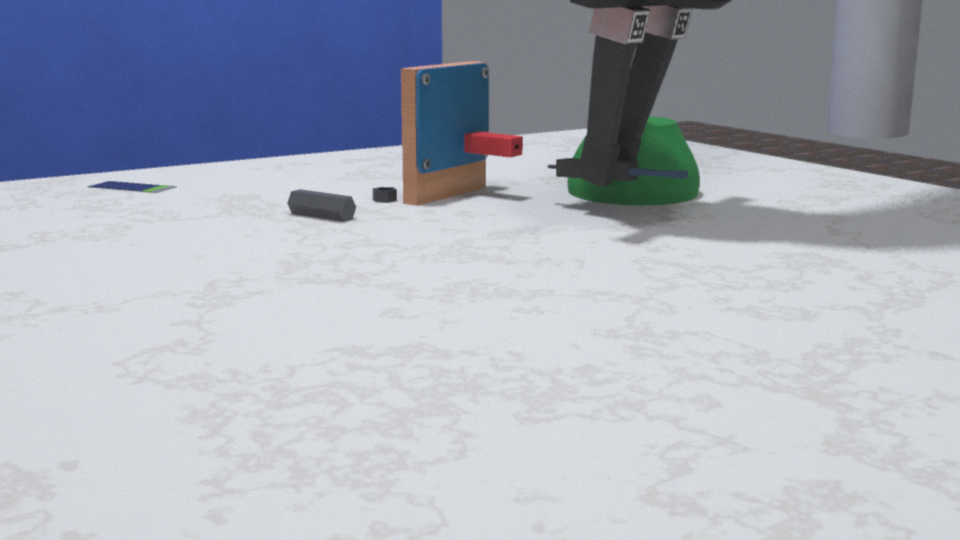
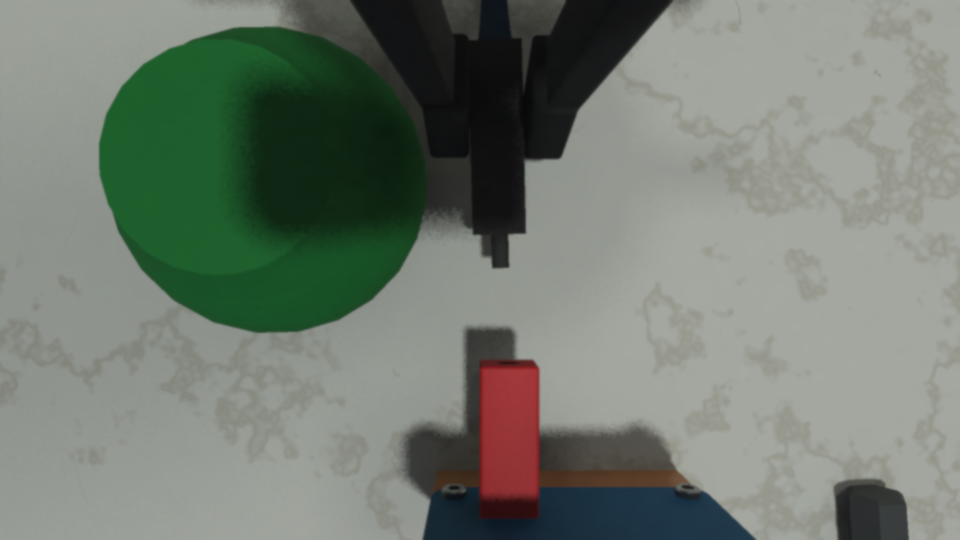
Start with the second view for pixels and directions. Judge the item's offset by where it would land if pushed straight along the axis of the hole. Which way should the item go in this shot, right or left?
It should go right.
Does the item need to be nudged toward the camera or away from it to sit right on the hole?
Toward it
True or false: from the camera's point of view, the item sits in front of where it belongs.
False
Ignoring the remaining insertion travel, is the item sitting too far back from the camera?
Yes.
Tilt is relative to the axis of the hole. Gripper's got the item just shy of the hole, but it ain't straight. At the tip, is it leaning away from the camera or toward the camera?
Away
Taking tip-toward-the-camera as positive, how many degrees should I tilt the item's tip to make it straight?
3 degrees
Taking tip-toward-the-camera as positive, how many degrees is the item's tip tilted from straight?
-3 degrees
